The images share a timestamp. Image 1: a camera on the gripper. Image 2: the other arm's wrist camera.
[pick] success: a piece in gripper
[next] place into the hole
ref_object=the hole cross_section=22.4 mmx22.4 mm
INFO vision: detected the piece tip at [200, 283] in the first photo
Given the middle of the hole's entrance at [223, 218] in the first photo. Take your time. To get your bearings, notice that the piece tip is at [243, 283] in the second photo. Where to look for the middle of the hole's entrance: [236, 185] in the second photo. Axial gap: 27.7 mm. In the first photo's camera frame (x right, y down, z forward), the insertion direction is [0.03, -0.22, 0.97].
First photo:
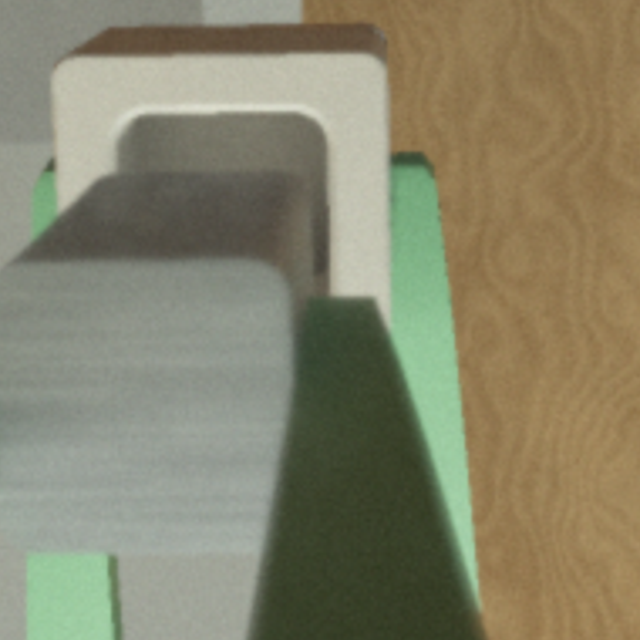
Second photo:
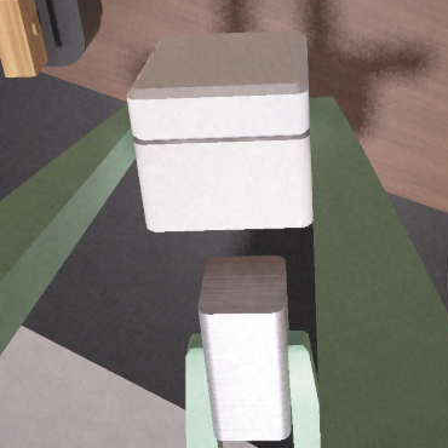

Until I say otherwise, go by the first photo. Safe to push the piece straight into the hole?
Yes. It's lined up and straight, so push it straight in.
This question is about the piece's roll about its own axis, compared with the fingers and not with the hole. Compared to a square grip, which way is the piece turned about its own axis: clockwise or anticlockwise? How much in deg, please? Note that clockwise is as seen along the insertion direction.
0°
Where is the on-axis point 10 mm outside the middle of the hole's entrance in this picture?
[214, 238]
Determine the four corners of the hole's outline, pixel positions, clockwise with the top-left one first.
[112, 114], [327, 111], [331, 320], [122, 322]
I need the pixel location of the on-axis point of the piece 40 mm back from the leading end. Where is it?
[148, 397]
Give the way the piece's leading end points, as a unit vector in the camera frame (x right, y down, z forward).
[0.02, -0.19, 0.98]
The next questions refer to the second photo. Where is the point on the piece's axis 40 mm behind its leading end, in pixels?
[253, 398]
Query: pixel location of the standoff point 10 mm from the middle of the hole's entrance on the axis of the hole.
[239, 222]
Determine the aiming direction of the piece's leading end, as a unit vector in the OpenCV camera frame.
[-0.04, -0.91, -0.42]
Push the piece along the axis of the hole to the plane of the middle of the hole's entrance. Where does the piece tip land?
[234, 186]
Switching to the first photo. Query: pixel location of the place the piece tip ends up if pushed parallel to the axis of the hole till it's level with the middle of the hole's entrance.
[225, 223]
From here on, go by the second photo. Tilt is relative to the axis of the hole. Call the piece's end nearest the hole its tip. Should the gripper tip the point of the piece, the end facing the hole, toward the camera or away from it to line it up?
Away from it
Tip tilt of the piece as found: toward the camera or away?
As found, the tip is tilted 2° toward the camera.
